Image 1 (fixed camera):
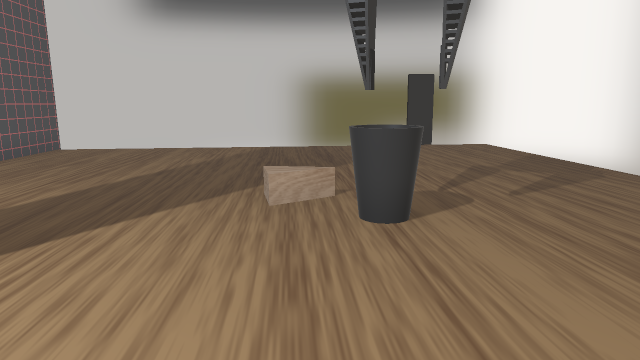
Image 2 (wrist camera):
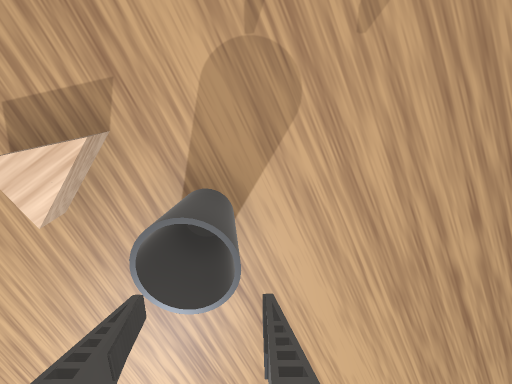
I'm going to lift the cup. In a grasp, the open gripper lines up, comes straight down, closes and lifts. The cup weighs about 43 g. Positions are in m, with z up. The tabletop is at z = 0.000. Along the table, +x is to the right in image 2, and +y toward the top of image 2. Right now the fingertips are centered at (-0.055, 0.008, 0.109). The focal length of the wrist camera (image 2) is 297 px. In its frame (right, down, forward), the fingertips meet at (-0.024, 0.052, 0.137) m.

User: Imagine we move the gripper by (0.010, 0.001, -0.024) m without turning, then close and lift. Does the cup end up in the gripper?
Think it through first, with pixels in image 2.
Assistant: Open fingertips: (179, 274) and (279, 273)
Their height above the table: 0.085 m
Way in: clear.
Between the pads: nothing. They close 0.006 m short of it.
Answer: No.
